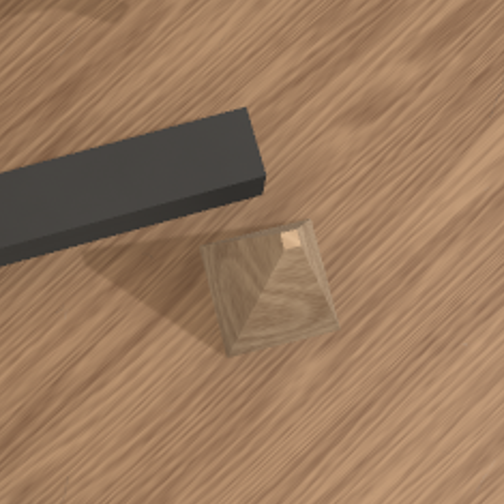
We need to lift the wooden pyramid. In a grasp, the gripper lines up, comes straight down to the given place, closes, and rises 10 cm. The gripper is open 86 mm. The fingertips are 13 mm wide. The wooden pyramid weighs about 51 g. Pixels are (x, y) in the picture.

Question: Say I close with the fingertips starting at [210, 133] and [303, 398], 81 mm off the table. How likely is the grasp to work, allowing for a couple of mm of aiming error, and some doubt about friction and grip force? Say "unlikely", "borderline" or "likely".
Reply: likely
